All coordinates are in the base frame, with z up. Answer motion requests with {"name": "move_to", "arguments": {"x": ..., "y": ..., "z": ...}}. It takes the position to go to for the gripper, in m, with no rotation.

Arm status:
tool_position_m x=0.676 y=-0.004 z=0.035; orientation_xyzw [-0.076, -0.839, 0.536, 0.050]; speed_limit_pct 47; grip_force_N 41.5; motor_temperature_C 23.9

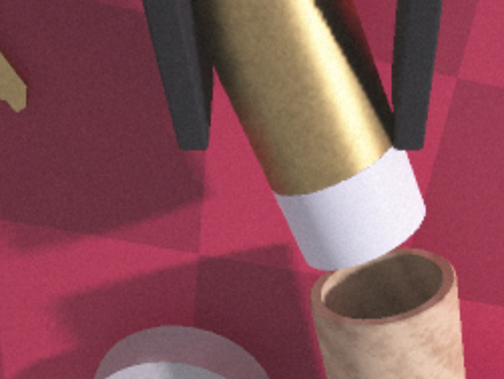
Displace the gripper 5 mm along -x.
{"name": "move_to", "arguments": {"x": 0.671, "y": -0.004, "z": 0.035}}
